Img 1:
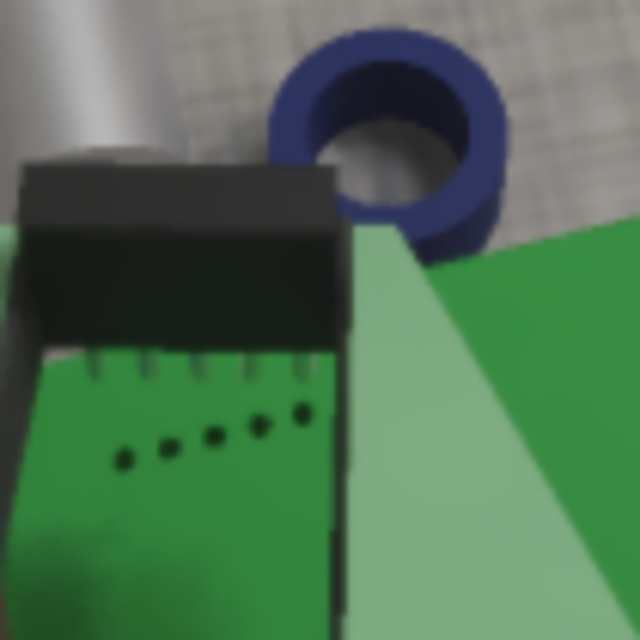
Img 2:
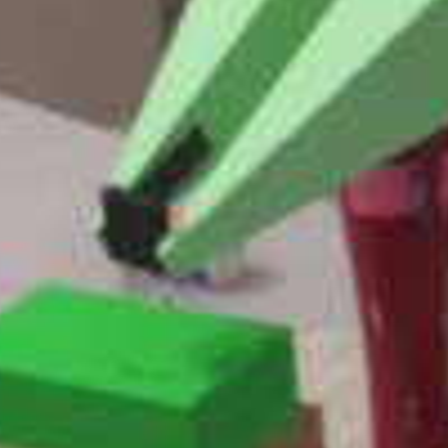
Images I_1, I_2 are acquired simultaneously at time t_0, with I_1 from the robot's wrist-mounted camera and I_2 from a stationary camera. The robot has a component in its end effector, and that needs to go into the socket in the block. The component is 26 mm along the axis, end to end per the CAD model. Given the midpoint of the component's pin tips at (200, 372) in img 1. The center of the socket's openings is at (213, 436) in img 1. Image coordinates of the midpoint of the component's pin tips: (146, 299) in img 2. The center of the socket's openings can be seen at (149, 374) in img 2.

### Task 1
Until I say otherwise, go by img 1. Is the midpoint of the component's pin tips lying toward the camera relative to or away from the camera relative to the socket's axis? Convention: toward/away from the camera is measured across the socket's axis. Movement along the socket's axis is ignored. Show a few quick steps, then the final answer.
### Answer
Img 1: tip at (200, 372), socket at (213, 436)
Img 2: tip at (146, 299), socket at (149, 374)
Let g be the gap along the axis, d the offset away from img 1's camera, and s the offset to the right in img 1
s ≈ -0.1 mm
In img 1 it looks 4.3 mm out along the axis: 0.35 g + 0.94 d = 4.3
In img 2 it looks 17.0 mm out along the axis: 0.9 g - 0.34 d + 0.26 s = 17.0
Solving: g = 18.1 mm, d = -2.2 mm
Answer: Toward

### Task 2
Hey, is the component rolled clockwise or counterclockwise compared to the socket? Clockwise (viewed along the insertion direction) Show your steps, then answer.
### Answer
Across its tip, its midline runs from (88, 371) to (312, 373)
Matched to the socket, that would run from (89, 399) to (309, 346)
So it's rolled about 15° clockwise
Answer: Clockwise

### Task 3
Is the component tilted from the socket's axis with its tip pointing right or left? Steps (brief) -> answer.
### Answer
Tip at (200, 372)
20 mm back along its center line: (184, 244)
If it were straight, that would be at (176, 246)
The difference has a component of 8.8 px right
At about 16.75 px/mm, that's 8.8 / 16.75 = 0.5 mm
Its tail end leans asin(0.5 / 20) = 1° that way, so its tip points left
Answer: Left
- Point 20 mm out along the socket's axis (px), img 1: (193, 333)
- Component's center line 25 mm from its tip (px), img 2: (133, 199)
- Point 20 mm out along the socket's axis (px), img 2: (140, 295)
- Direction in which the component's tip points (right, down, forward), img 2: [0.14, 0.91, 0.39]
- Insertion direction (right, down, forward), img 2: [0.12, 0.91, 0.40]
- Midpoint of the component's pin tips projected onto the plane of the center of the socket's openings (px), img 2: (154, 370)
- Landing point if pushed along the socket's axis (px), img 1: (217, 462)

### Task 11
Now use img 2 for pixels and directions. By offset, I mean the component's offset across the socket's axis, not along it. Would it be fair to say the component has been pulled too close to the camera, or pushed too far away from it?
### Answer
pushed

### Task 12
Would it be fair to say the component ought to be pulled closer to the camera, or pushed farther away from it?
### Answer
pulled
